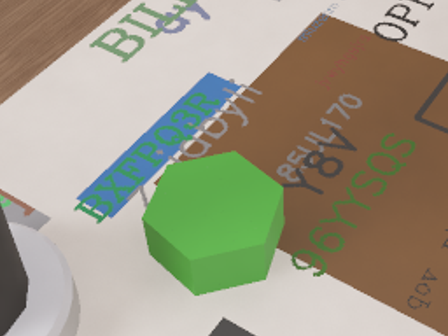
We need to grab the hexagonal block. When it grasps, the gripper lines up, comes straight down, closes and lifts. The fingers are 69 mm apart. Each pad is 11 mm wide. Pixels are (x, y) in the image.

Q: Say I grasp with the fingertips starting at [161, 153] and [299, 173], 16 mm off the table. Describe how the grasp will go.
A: It slips out as the fingers close.
